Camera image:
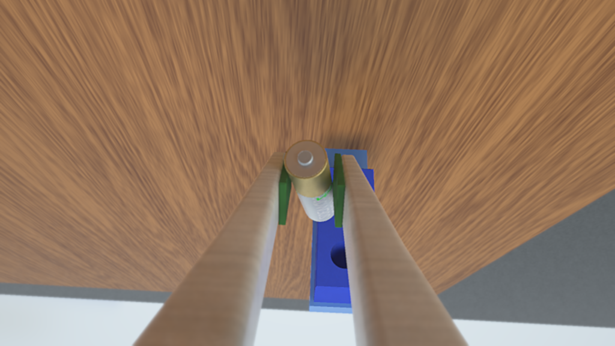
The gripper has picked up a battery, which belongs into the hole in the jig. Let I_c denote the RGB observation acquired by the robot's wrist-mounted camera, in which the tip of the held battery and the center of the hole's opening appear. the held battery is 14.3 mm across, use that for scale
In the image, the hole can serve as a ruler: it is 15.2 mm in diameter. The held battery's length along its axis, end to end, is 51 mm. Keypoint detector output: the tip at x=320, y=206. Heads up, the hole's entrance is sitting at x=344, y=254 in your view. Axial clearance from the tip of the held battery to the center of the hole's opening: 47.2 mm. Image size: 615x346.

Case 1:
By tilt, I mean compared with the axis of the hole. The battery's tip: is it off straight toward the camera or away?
Away, by 7.1°.

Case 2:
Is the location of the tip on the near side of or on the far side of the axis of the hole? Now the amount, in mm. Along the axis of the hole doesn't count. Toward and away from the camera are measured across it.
4 mm to the far side

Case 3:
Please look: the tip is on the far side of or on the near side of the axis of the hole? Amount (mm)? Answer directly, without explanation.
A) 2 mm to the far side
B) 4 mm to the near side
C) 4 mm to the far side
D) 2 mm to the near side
C

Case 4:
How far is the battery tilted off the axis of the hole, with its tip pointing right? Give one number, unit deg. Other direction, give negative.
6.6

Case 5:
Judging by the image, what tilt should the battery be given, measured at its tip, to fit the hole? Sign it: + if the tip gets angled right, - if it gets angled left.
-6.6°

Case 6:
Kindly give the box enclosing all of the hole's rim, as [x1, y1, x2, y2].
[330, 241, 358, 268]

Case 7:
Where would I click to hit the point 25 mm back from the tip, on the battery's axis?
x=314, y=185

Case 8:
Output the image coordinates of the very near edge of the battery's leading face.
x=317, y=221

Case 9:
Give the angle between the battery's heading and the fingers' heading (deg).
45.4

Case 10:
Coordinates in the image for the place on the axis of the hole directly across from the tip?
x=354, y=222

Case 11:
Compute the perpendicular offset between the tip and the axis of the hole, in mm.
16
